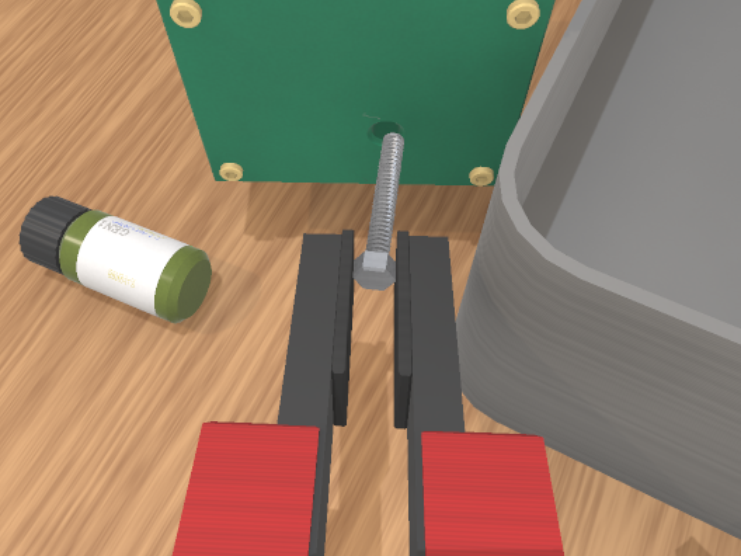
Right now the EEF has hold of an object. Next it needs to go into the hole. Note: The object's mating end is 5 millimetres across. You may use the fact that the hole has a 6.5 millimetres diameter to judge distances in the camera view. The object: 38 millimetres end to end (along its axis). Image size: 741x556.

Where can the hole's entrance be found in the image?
(386, 134)
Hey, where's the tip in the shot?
(393, 139)
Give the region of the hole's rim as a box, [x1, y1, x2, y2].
[371, 124, 400, 143]
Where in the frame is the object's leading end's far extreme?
(393, 147)
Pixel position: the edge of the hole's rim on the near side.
(386, 124)
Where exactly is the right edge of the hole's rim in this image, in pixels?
(400, 134)
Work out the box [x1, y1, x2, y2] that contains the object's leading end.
[383, 132, 404, 147]
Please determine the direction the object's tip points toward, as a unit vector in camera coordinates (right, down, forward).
[0.15, -0.83, 0.53]
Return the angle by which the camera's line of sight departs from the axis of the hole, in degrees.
49.6°
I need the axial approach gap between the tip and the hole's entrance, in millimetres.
2.6 mm
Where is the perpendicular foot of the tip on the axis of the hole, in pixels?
(385, 142)
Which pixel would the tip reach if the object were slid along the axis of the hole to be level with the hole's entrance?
(393, 130)
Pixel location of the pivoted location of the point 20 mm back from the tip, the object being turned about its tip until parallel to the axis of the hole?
(392, 213)
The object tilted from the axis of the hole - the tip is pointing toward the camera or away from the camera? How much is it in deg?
away, 4.6°
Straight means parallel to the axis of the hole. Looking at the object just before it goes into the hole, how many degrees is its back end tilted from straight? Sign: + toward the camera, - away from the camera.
+4.6°
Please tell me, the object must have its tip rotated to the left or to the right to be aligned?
To the left.
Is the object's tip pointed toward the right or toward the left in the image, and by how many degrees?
Toward the right, 5.5°
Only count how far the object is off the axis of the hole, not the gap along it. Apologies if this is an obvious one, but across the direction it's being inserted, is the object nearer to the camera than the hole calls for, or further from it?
nearer
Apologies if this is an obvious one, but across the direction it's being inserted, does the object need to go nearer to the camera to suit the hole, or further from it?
further
